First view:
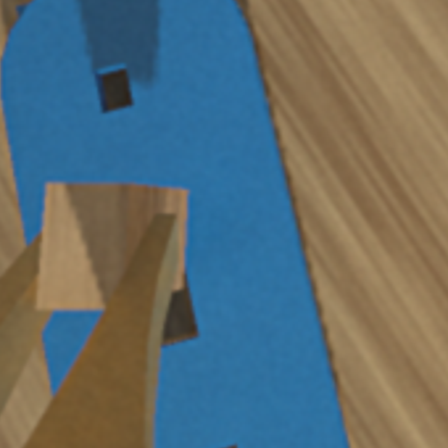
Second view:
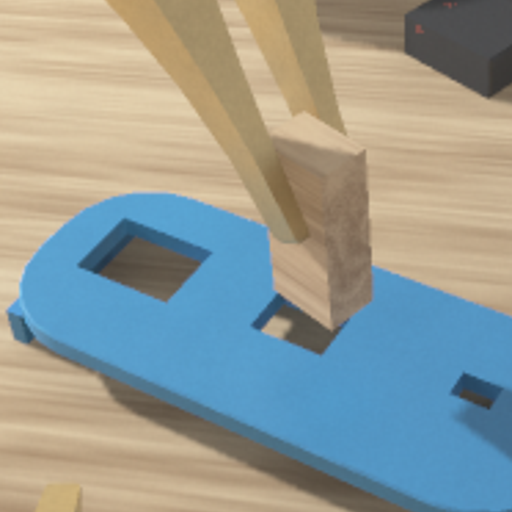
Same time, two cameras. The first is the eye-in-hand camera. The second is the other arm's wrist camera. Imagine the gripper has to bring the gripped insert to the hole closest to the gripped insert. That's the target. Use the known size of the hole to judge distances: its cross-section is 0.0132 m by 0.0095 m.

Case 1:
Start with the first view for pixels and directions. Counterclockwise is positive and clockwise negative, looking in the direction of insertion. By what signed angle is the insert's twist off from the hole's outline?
-15°
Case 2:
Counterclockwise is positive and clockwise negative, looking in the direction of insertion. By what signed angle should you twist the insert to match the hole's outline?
+15°
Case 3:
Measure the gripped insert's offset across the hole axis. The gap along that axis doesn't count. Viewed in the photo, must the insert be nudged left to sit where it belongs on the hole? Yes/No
Yes
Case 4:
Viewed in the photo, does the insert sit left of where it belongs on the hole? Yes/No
No
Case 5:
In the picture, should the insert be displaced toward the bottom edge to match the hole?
Yes
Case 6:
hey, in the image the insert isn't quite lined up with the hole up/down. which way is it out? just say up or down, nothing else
up
